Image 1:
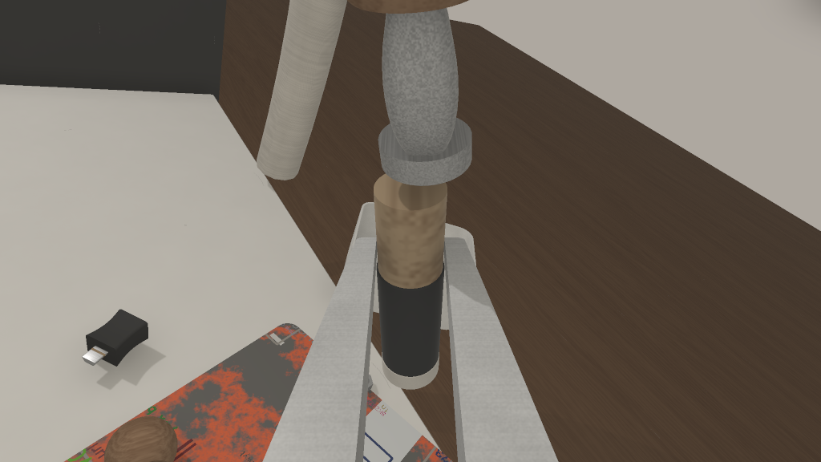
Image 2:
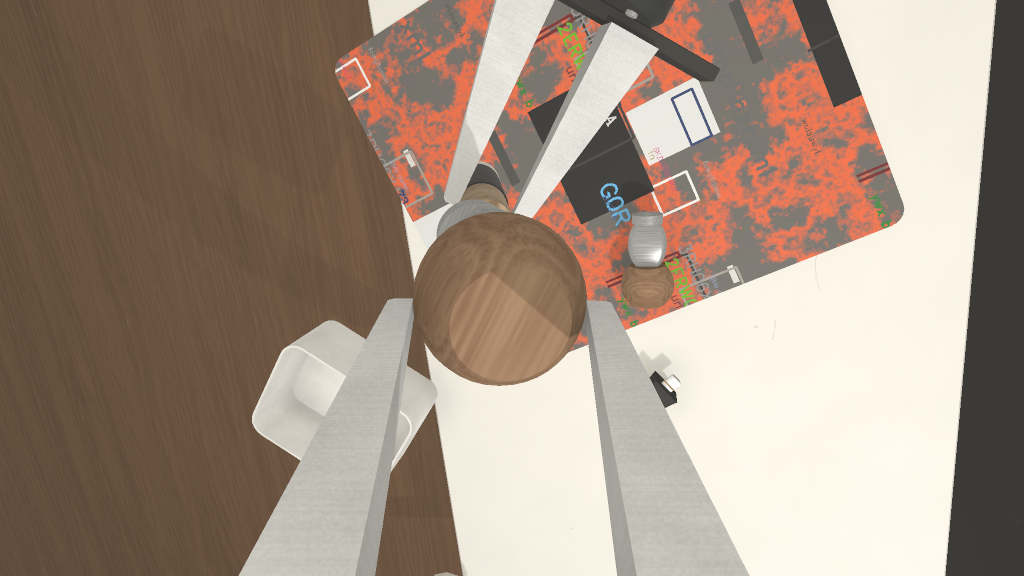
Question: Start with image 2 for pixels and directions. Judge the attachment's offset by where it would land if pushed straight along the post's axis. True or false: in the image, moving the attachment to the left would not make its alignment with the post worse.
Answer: False
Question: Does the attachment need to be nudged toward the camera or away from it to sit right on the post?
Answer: Away from it
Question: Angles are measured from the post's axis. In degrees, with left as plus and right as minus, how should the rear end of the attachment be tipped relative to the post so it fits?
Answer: +5°
